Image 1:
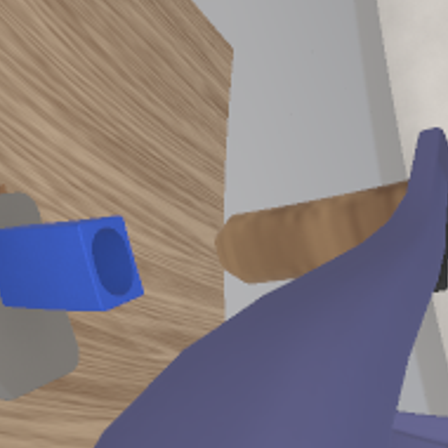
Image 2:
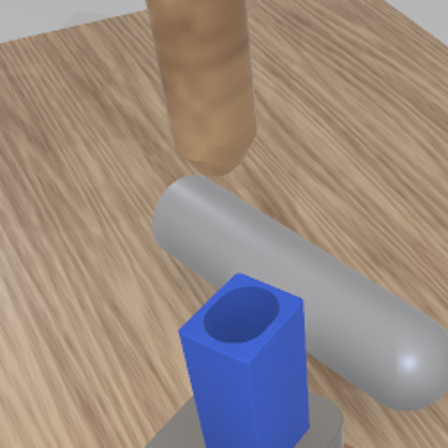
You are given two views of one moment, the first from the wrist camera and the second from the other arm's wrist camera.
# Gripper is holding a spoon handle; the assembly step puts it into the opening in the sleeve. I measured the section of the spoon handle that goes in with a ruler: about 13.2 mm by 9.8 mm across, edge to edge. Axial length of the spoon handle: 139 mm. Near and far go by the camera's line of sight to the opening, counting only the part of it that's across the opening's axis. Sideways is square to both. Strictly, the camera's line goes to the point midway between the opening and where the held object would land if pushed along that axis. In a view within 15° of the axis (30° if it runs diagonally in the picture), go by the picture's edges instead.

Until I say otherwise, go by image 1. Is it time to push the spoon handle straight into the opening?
Yes. It's lined up and straight, so push it straight in.
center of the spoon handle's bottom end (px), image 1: [225, 251]
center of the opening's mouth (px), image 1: [113, 261]
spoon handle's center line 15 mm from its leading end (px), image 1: [296, 241]
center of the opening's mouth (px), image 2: [241, 314]
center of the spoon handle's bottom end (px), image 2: [219, 161]
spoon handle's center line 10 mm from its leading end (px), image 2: [210, 94]
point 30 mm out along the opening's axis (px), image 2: [220, 161]
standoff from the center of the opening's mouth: 30 mm
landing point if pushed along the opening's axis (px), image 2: [240, 313]
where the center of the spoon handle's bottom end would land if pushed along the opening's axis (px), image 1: [112, 261]
